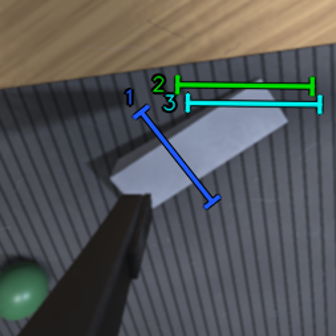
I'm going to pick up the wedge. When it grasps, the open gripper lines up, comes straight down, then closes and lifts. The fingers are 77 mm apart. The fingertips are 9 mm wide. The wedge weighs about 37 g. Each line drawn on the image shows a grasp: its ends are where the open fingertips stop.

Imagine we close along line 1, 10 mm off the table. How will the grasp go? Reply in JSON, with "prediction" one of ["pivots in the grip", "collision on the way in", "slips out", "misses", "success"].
{"prediction": "success"}
